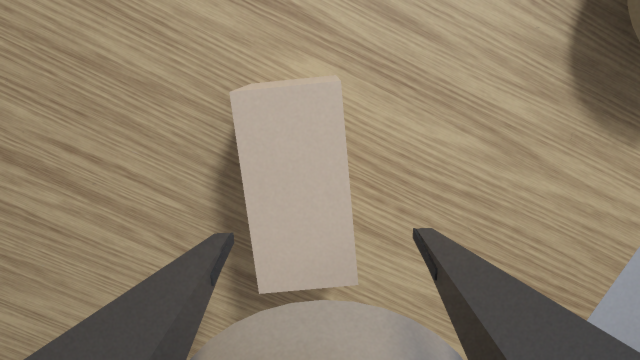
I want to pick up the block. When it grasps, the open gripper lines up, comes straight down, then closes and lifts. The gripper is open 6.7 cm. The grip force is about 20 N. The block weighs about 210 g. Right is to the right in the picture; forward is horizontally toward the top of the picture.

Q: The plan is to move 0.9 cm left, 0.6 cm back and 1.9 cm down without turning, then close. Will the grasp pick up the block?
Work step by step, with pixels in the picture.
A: Open fingertips: (222, 234) and (382, 230)
Their height above the table: 6.3 cm
Way in: clear.
Between the pads: nothing. They close 0.4 cm short of it.
Answer: No

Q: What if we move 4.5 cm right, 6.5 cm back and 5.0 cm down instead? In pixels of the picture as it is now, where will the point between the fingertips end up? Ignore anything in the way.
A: (410, 317)

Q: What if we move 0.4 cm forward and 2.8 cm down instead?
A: (322, 203)

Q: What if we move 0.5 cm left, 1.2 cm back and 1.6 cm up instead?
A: (308, 284)

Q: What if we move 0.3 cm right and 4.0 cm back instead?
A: (331, 330)
